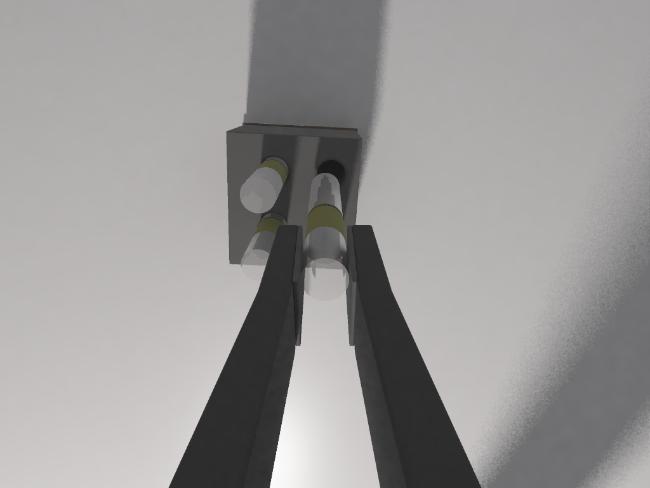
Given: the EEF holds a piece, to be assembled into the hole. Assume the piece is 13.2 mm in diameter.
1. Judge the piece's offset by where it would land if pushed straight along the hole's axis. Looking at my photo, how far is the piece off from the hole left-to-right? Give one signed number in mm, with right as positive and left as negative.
-2.8 mm
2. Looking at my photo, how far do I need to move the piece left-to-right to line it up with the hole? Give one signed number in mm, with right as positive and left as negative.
+2.8 mm
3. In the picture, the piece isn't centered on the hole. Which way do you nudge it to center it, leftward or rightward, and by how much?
Rightward, 2.8 mm
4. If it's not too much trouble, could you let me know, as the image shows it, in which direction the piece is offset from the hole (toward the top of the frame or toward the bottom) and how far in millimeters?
Toward the bottom of the frame, 4.5 mm
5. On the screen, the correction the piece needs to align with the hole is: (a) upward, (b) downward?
(a) upward
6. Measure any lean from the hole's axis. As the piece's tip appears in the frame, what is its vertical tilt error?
Tip tilted up
